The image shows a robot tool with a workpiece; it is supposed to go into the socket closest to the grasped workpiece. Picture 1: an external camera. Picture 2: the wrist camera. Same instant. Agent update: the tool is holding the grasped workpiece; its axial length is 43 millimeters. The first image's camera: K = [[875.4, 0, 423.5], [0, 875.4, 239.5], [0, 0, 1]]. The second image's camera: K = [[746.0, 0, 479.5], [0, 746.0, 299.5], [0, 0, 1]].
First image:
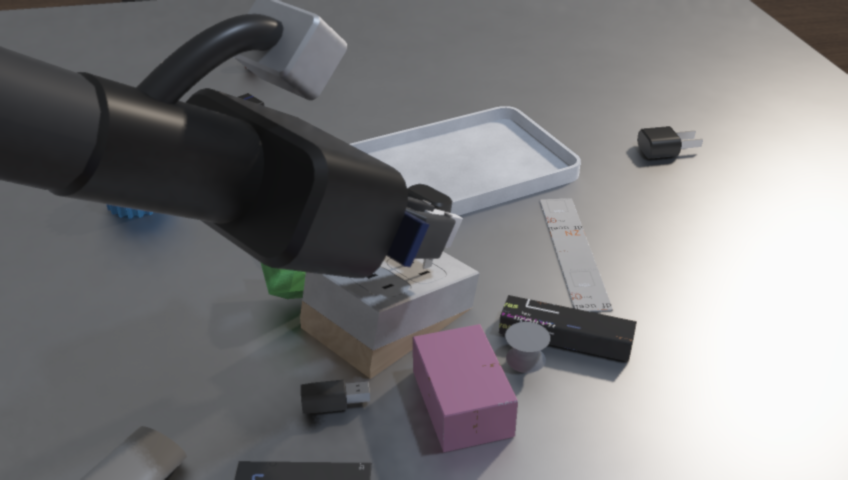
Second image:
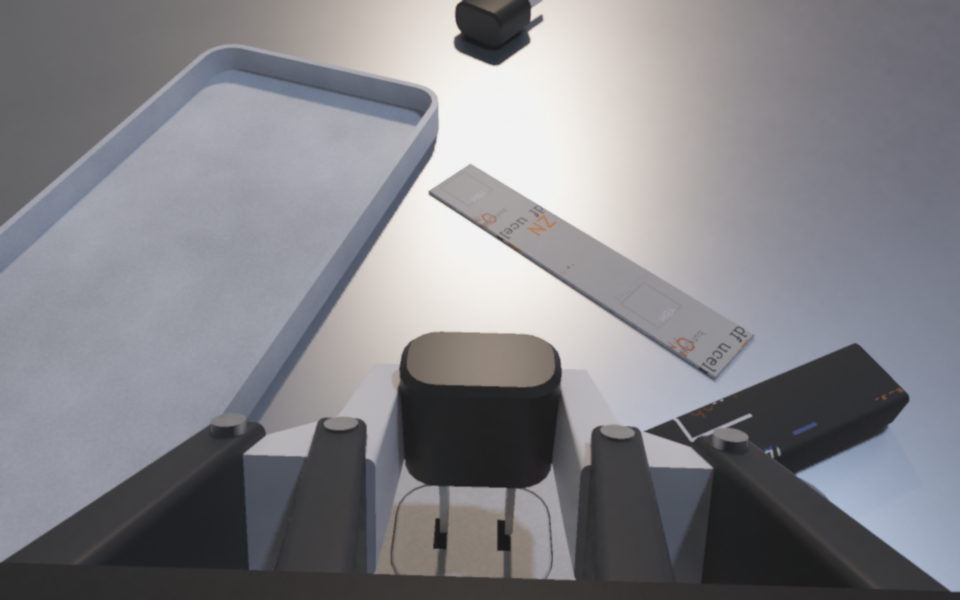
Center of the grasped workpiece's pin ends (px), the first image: (418, 263)
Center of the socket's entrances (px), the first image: (416, 268)
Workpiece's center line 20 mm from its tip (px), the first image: (423, 231)
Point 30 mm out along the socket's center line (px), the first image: (424, 220)
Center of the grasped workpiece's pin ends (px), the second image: (476, 521)
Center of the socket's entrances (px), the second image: (472, 534)
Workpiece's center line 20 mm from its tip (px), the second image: (478, 453)
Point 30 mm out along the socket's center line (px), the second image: (475, 427)
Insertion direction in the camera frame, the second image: [-0.02, 0.82, 0.58]
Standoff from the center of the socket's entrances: 3.6 mm
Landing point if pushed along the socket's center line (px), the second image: (476, 532)
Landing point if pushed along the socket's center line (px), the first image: (417, 268)
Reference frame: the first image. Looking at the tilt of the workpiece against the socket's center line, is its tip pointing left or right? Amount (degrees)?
1 degree right
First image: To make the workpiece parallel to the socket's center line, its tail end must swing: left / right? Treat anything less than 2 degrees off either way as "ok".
ok
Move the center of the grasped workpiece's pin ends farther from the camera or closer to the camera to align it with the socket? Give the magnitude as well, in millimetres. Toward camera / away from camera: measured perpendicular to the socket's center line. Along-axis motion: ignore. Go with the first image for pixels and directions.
0.2 mm farther
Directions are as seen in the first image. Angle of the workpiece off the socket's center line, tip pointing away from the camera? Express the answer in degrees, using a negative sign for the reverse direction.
+1
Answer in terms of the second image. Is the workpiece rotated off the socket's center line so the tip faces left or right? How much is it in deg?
0 degrees
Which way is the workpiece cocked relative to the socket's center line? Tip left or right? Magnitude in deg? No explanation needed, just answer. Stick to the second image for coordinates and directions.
0 degrees
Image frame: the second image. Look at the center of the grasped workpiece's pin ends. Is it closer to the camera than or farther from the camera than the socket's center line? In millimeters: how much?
0.4 mm farther
